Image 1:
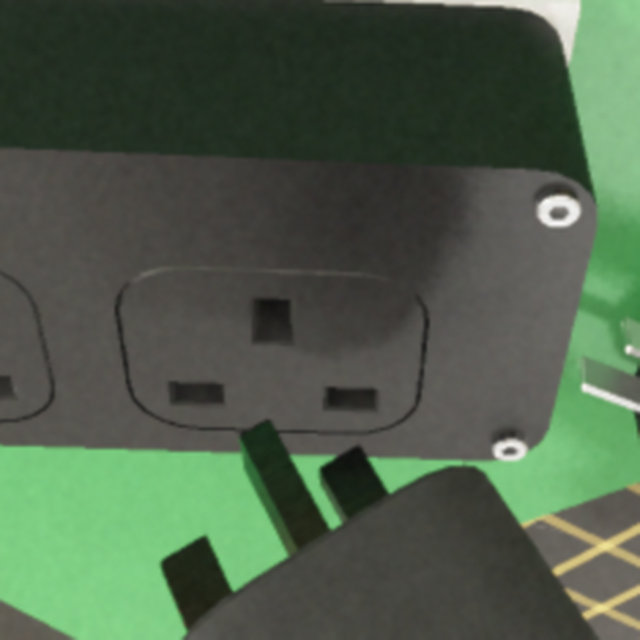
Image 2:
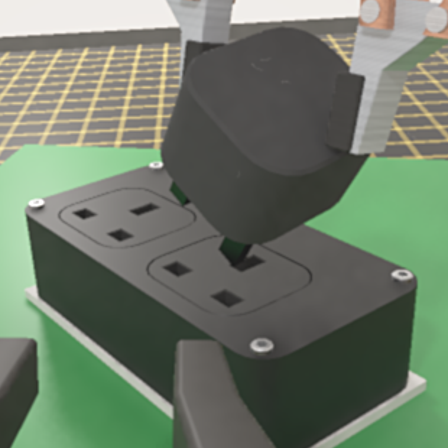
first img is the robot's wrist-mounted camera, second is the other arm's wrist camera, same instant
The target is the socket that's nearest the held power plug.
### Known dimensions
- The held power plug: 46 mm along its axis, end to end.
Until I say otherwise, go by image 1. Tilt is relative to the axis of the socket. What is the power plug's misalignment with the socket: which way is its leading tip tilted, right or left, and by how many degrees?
Left, 33 degrees
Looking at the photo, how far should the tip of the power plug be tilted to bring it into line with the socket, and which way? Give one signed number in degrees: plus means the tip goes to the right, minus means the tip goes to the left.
33°
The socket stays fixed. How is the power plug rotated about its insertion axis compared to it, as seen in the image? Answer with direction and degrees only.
counterclockwise 3 degrees
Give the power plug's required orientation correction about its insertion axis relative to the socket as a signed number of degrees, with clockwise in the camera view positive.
3°
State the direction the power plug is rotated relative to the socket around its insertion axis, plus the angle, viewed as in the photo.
counterclockwise, 3°
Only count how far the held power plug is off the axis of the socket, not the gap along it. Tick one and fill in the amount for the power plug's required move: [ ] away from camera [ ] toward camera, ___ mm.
Away from camera, 2.0 mm
